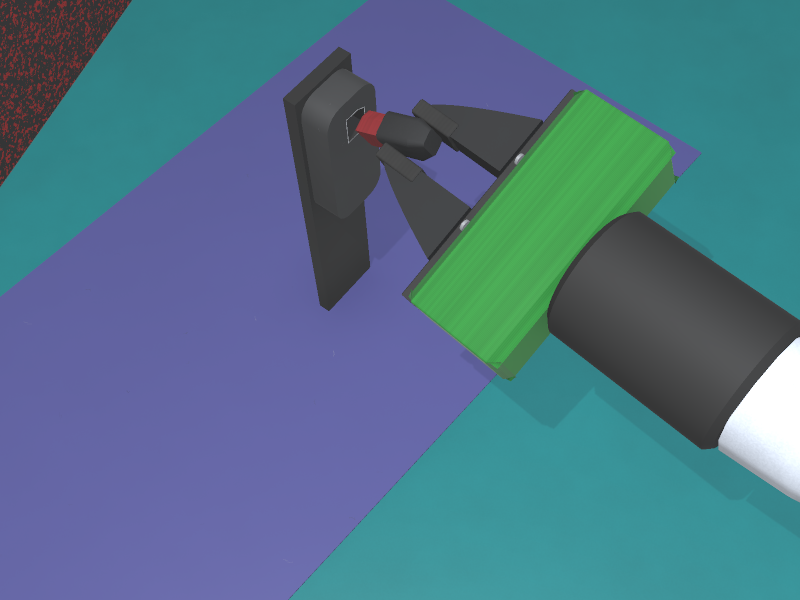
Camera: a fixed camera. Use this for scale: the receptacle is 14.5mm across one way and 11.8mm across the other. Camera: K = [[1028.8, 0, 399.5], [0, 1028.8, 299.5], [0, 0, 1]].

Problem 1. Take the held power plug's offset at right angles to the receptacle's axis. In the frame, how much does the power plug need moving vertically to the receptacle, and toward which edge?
1.5 mm, toward the bottom edge
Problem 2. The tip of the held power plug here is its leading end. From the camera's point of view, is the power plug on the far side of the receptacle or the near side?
The near side
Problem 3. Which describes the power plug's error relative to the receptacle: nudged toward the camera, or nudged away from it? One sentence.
It's nudged toward the camera.
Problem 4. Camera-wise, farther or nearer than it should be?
Nearer
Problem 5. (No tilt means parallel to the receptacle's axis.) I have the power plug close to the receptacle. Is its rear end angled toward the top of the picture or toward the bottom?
Top
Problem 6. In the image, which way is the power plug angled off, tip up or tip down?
Tip down
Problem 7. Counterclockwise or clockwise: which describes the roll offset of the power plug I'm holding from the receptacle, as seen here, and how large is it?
Counterclockwise, 22°.
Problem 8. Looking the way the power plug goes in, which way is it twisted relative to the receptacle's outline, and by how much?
Counterclockwise, 22°
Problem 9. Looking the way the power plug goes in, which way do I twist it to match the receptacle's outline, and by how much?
Clockwise, 22°
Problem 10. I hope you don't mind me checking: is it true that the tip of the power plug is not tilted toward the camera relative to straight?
Yes
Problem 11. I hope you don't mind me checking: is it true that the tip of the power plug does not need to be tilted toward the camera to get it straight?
No
